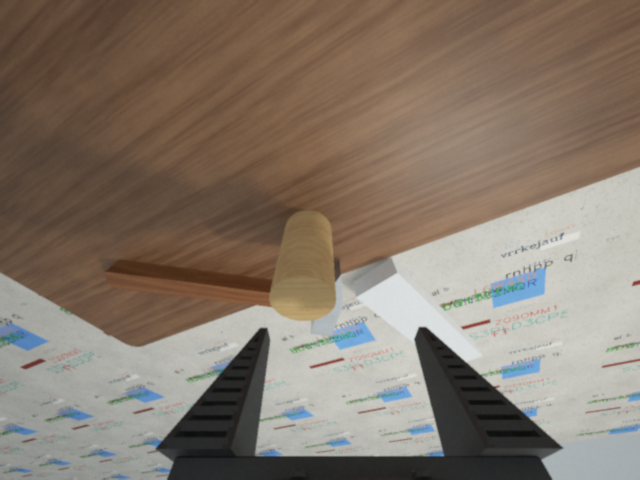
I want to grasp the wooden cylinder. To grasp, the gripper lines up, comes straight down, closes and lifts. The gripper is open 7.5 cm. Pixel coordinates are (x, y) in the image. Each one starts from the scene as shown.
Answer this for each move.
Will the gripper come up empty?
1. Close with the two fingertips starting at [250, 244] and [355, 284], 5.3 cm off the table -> No
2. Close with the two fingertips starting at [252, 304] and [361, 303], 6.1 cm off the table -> Yes
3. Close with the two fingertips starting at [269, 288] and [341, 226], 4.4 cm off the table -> No
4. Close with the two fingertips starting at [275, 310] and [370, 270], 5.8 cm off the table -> No
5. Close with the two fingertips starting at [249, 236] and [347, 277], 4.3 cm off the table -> No
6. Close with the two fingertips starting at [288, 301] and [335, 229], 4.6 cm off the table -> No
